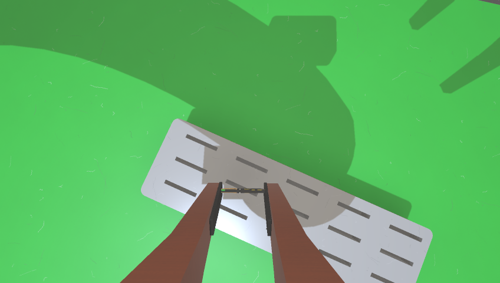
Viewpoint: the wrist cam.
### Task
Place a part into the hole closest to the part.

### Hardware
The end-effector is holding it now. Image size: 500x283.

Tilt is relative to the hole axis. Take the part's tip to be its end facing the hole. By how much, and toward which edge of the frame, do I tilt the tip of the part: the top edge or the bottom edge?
5° toward the top edge
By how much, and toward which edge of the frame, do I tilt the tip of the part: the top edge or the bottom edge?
5° toward the top edge
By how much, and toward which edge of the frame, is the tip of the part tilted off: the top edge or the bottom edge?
5° toward the bottom edge
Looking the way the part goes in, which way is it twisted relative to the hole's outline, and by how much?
Counterclockwise, 23°
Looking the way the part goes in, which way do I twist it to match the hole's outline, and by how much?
Clockwise, 23°
